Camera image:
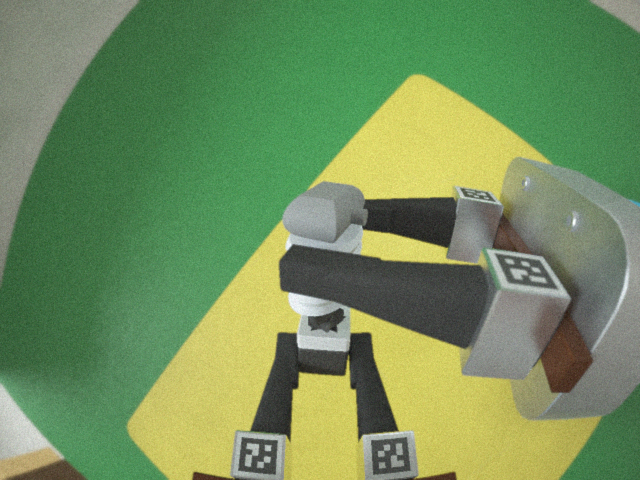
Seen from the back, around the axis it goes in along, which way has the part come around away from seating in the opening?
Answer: Clockwise
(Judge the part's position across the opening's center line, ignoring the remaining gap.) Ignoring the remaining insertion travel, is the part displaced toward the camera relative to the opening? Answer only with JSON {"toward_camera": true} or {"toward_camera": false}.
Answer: {"toward_camera": true}
